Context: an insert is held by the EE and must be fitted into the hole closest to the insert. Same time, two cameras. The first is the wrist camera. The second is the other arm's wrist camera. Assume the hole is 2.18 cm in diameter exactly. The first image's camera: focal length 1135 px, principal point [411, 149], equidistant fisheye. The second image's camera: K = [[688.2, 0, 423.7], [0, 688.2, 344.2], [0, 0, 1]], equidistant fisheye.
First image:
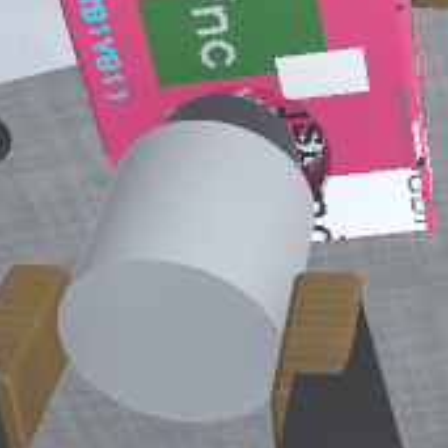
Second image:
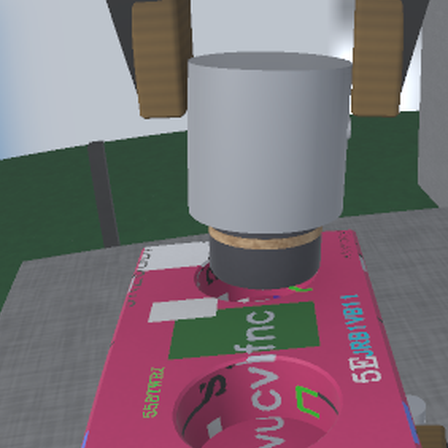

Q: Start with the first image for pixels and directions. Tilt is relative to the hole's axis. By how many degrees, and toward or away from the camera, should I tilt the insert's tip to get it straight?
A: 4 degrees, away from the camera.

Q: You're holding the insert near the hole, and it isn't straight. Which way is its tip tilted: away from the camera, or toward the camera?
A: toward

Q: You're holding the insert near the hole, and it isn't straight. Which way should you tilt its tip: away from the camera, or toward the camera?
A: away

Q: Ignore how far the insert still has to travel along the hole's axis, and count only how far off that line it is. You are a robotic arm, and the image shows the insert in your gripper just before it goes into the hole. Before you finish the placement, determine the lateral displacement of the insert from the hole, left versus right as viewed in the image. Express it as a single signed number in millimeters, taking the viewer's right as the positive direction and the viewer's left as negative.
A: -3 mm

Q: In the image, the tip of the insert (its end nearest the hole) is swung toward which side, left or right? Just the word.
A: right

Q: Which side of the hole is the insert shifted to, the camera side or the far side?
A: The camera side, 2 mm.

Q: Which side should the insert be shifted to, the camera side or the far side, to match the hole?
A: The far side, 2 mm.
